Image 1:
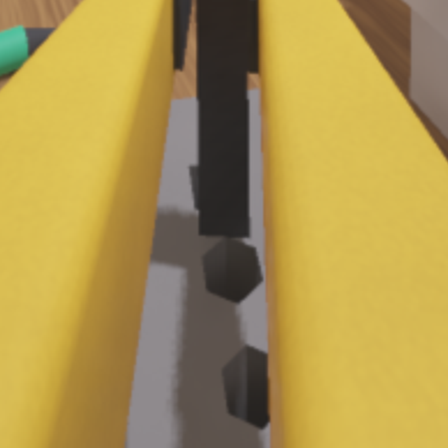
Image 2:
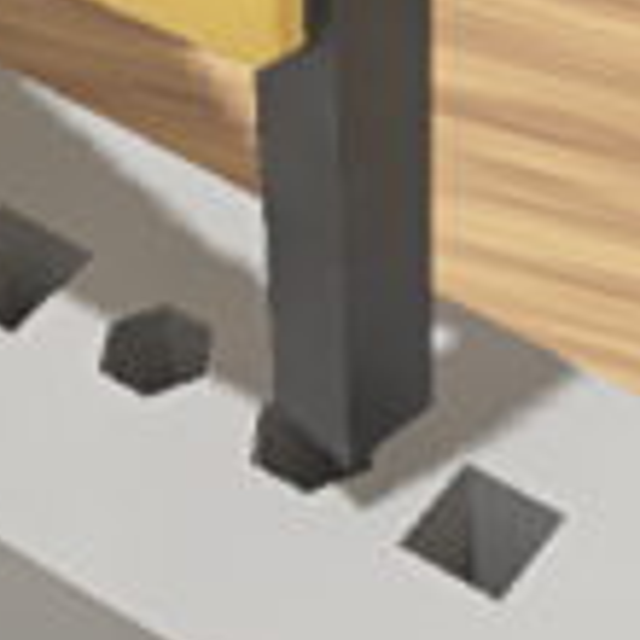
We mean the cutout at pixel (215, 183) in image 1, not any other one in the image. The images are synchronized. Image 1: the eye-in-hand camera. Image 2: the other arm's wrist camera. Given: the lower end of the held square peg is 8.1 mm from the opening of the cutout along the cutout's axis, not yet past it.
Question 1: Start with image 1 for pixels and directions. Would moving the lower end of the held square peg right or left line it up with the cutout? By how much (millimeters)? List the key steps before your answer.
Bottom at (225, 212), cutout at (215, 183)
Gap along the axis ≈ 8.1 mm
Pushed straight in, it lands at (225, 247)
Its miss has a component of 9.2 px right
Scale that way ≈ 4.26 px/mm
Offset = 9.2 / 4.26 = 2.2 mm
Answer: 2.2 mm left

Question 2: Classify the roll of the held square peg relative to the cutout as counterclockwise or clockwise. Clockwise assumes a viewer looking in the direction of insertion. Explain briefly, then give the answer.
Across its bottom, its midline runs from (200, 211) to (249, 213)
Matched to the cutout, that would run from (200, 216) to (249, 208)
So it's rolled about 13° clockwise
Answer: Clockwise

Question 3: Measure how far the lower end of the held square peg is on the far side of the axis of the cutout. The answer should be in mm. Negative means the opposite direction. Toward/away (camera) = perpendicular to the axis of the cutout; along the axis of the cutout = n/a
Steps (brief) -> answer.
Image 1: bottom at (225, 212), cutout at (215, 183)
Image 2: bottom at (354, 404), cutout at (482, 530)
Let g be the gap along the axis, d the offset away from image 1's camera, and s the offset to the right in image 1
s ≈ 2.2 mm
In image 1 it looks -4.9 mm out along the axis: 0.72 g + 0.69 d - 0.01 s = -4.9
In image 2 it looks 11.9 mm out along the axis: 0.58 g - 0.55 d - 0.6 s = 11.9
Solving: g = 8.1 mm, d = -15.5 mm
Answer: -15.5

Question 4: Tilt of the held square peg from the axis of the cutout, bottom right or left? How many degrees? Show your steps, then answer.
Bottom at (225, 212)
30 mm back along its center line: (223, 82)
If it were straight, that would be at (223, 82)
The difference has a component of 0.0 px left
At about 4.58 px/mm, that's 0.0 / 4.58 = 0.0 mm
Its top leans asin(0.0 / 30) = 0° that way
Answer: 0°
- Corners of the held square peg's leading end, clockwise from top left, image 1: (202, 188), (249, 191), (250, 238), (198, 235)
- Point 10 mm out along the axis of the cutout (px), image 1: (215, 145)
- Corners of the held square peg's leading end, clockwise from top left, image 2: (275, 402), (359, 343), (432, 406), (348, 468)
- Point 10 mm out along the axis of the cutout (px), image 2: (484, 468)
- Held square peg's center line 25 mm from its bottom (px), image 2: (348, 232)
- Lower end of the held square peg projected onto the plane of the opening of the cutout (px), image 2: (355, 455)
